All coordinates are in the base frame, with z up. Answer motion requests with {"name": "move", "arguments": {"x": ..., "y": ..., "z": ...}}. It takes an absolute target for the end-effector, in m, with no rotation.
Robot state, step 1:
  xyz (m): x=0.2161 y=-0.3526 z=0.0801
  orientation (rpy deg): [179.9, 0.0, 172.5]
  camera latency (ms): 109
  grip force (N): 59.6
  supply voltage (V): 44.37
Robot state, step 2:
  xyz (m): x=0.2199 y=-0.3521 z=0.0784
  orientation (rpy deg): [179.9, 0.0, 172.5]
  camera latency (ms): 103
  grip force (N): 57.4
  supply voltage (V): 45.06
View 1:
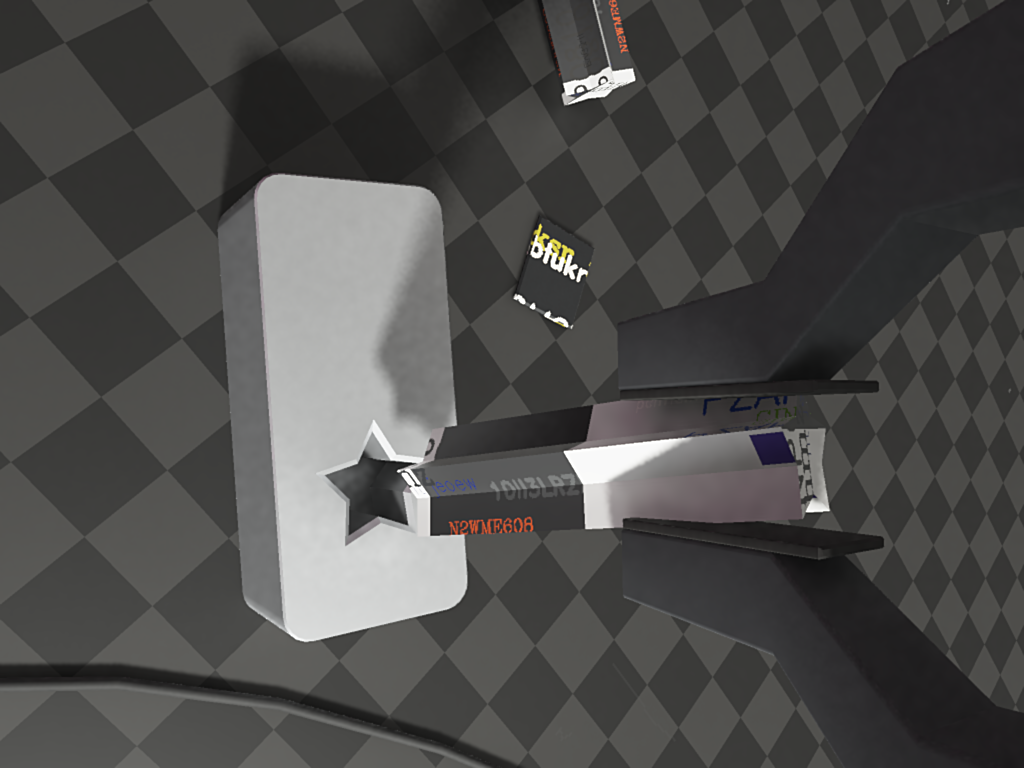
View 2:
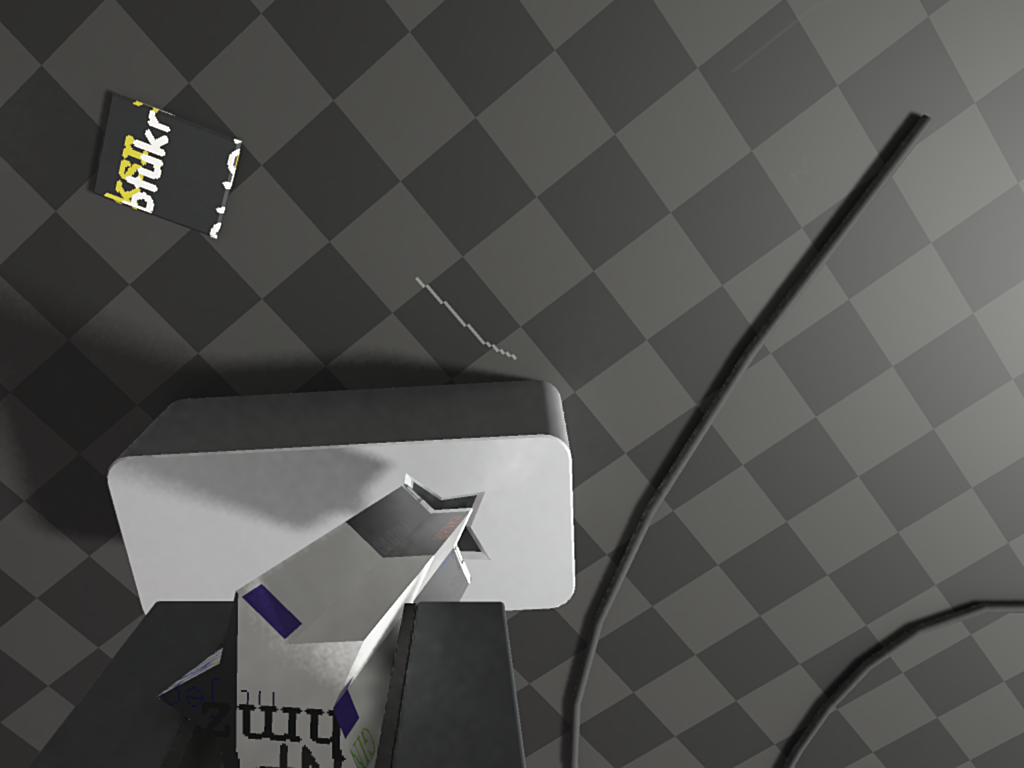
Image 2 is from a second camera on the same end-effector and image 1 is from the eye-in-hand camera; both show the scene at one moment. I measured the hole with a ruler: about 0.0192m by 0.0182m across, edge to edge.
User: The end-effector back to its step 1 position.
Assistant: {"name": "move", "arguments": {"x": 0.2161, "y": -0.3526, "z": 0.0801}}

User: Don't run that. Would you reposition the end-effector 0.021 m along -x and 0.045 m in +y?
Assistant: {"name": "move", "arguments": {"x": 0.1989, "y": -0.3071, "z": 0.0784}}
